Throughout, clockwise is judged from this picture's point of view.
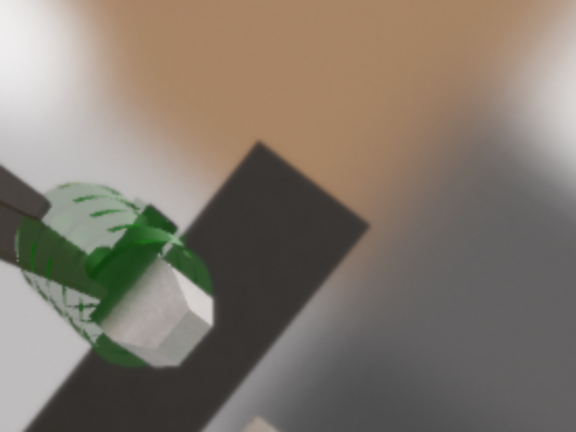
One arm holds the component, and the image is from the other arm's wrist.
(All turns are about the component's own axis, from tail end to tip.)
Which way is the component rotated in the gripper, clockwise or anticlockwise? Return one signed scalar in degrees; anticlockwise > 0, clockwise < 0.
5.0
